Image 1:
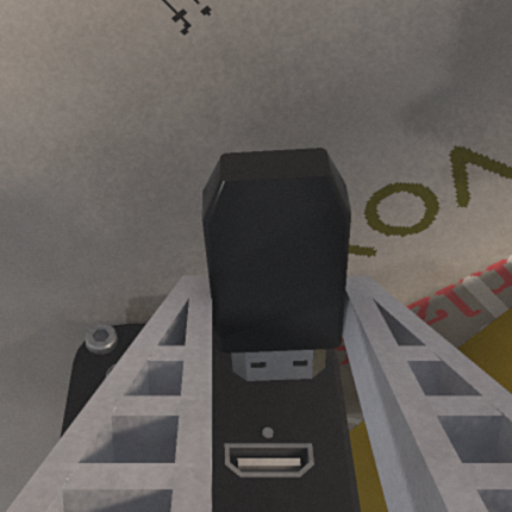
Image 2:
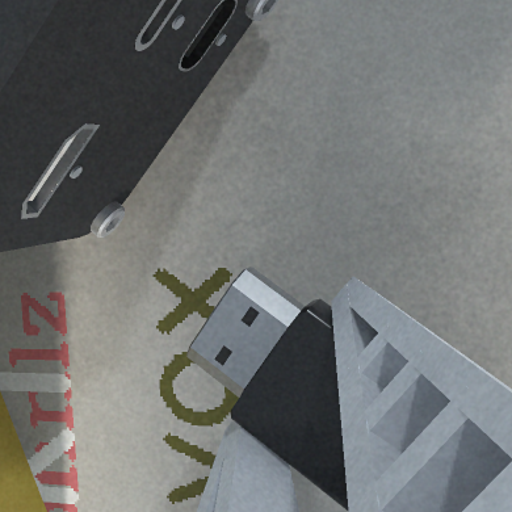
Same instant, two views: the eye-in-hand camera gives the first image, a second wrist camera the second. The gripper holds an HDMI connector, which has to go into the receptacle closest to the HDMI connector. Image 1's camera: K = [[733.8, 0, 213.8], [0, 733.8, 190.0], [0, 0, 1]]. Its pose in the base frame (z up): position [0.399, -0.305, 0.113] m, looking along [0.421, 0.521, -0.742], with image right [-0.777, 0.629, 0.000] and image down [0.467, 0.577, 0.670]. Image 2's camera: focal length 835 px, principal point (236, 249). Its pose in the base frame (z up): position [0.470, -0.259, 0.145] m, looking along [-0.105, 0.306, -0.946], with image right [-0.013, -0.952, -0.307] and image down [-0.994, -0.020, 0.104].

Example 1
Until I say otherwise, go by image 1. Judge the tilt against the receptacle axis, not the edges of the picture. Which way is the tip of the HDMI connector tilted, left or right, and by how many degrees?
Right, 4 degrees
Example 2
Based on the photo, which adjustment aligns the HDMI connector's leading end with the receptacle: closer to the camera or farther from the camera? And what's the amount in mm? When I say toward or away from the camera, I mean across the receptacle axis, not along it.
0.0 mm
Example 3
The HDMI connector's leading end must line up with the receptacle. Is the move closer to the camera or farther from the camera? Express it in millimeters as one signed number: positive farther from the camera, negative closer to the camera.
0.0
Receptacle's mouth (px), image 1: (269, 459)
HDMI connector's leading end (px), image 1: (278, 368)
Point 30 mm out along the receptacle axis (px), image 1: (279, 361)
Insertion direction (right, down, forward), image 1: [0.00, 0.74, 0.67]
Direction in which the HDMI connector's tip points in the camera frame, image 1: [0.07, 0.74, 0.67]
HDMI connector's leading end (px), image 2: (215, 312)
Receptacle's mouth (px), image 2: (55, 171)
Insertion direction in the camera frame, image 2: [-0.75, -0.64, 0.17]
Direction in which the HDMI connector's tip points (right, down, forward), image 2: [-0.79, -0.59, 0.19]
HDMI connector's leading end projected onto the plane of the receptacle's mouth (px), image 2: (55, 172)
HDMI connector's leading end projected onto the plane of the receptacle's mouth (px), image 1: (269, 459)
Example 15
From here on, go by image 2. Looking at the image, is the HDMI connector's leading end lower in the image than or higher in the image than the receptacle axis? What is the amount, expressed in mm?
0.0 mm
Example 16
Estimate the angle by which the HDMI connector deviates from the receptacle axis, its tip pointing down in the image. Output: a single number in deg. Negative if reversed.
4
